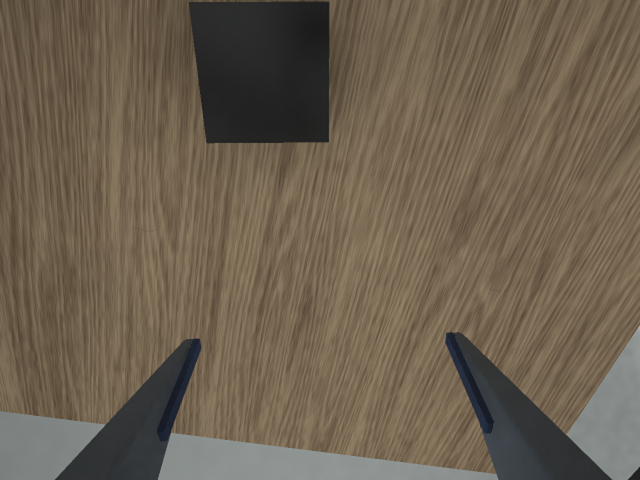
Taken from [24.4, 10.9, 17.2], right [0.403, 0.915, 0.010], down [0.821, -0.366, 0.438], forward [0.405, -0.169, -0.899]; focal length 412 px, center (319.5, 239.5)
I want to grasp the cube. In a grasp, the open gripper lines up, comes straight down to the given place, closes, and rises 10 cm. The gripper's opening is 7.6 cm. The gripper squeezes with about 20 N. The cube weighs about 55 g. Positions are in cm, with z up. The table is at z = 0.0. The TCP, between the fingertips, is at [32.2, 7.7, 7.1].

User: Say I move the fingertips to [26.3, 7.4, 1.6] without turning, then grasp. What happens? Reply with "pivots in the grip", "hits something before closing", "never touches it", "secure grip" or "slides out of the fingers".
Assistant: slides out of the fingers

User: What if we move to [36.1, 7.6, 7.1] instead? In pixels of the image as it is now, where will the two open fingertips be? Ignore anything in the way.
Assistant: [255, 425] and [474, 419]

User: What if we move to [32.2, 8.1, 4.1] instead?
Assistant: [228, 287] and [432, 282]

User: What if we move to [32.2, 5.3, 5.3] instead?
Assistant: [153, 333] and [365, 327]

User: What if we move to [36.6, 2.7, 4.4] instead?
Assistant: [169, 413] and [345, 409]
